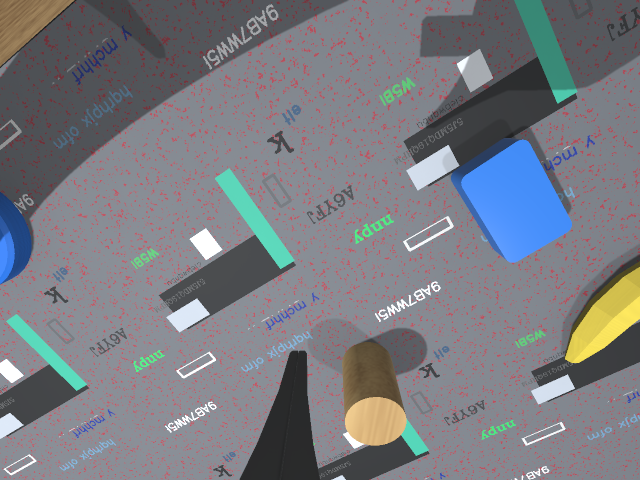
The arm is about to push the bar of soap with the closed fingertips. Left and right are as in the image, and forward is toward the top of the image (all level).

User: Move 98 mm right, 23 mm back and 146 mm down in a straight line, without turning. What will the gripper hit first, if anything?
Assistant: Nothing
